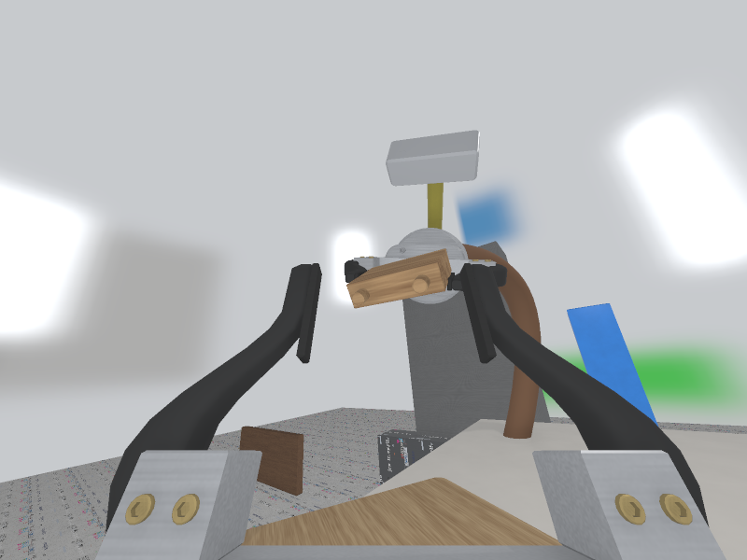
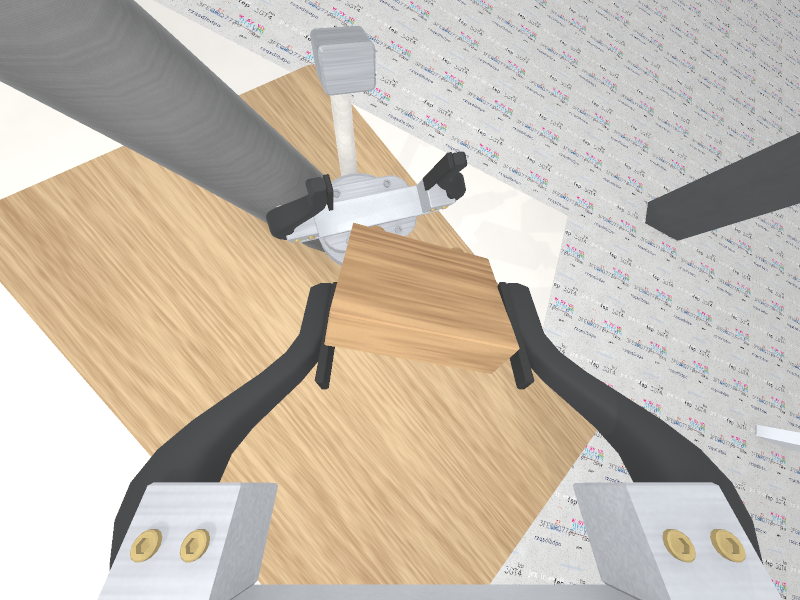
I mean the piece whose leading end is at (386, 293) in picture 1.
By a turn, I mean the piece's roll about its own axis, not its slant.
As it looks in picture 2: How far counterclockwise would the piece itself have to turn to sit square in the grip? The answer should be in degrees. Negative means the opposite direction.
17
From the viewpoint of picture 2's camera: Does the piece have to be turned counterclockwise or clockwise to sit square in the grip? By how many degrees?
17 deg counterclockwise
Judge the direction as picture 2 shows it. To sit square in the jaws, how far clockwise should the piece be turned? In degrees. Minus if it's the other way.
-17
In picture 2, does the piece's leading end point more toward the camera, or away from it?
Away
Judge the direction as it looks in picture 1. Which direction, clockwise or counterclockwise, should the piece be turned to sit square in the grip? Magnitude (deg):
17 deg clockwise
